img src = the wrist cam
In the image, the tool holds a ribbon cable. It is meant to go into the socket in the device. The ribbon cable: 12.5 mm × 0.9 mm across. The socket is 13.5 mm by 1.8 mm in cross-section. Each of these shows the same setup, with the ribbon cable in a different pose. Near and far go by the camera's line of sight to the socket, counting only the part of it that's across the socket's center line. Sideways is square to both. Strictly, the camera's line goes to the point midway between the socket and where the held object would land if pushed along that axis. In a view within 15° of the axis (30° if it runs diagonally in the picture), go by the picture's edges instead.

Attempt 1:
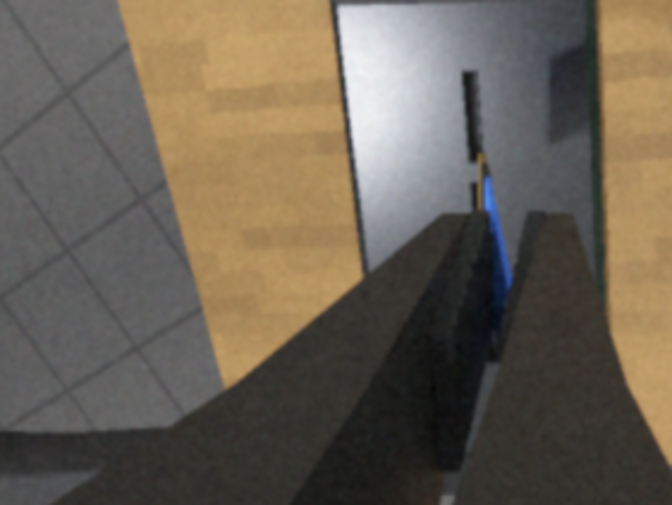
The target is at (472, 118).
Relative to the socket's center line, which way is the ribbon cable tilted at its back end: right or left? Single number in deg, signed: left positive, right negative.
-9
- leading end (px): (481, 199)

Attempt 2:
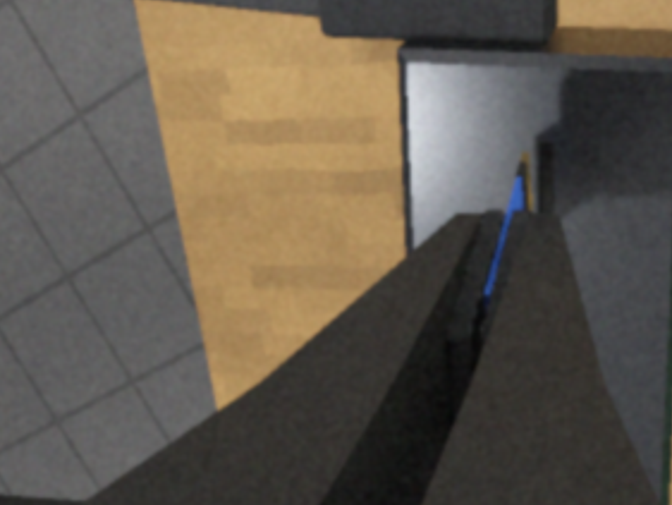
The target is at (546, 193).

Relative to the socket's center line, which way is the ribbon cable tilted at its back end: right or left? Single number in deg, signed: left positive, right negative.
-1
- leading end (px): (528, 198)

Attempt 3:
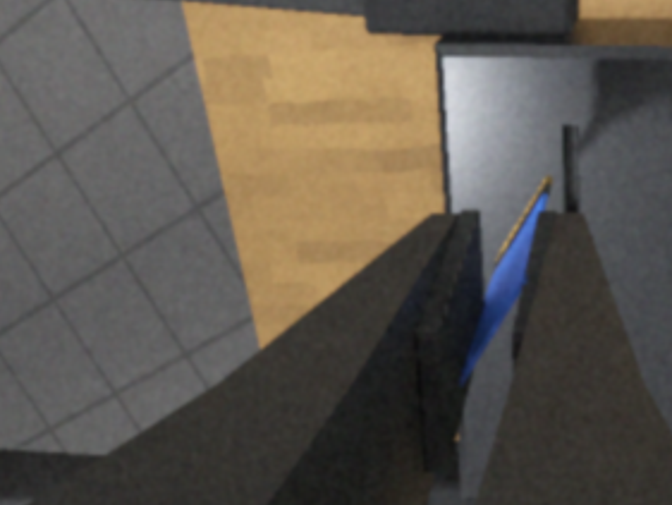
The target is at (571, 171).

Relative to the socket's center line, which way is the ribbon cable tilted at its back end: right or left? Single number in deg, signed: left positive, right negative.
-1
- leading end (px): (525, 216)

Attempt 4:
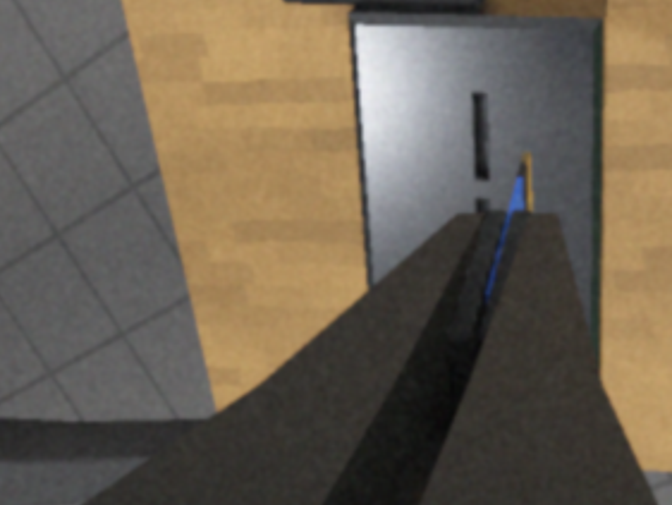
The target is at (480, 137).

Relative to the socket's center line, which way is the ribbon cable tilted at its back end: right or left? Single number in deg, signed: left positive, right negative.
0
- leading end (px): (528, 198)

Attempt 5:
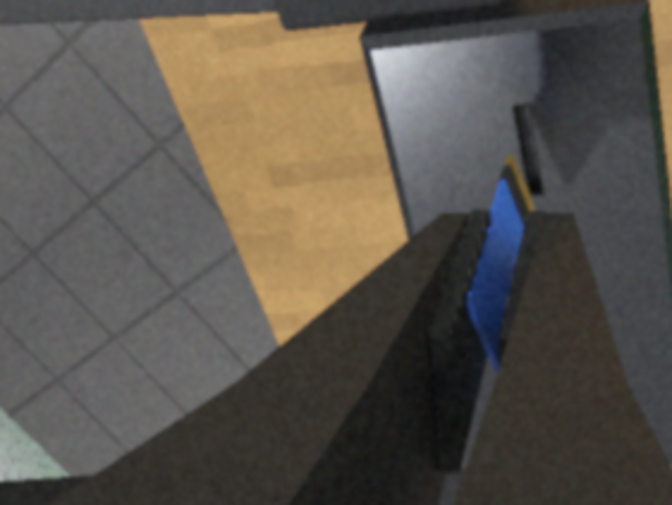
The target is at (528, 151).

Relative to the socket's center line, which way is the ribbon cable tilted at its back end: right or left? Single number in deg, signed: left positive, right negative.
3
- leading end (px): (527, 198)

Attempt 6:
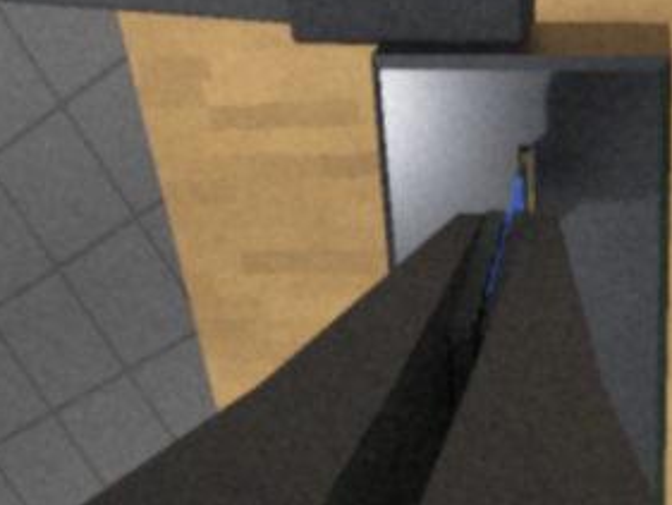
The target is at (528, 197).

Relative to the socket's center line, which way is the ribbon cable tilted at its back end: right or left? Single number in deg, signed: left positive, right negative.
0
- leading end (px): (528, 198)

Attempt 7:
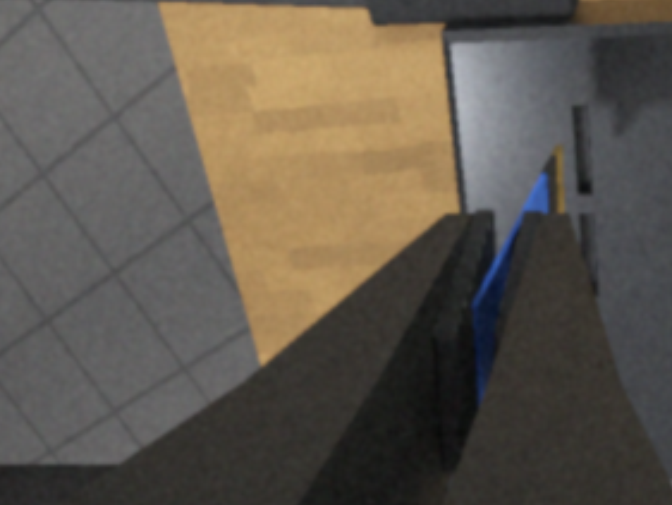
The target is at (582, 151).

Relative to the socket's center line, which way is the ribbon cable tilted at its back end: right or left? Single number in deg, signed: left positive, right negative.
7
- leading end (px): (560, 190)

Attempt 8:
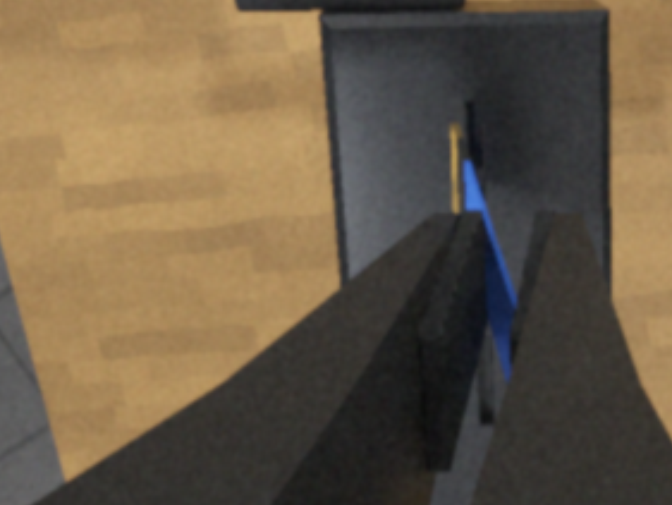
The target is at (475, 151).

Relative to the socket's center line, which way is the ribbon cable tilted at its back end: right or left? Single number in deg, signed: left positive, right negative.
-8
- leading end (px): (455, 167)
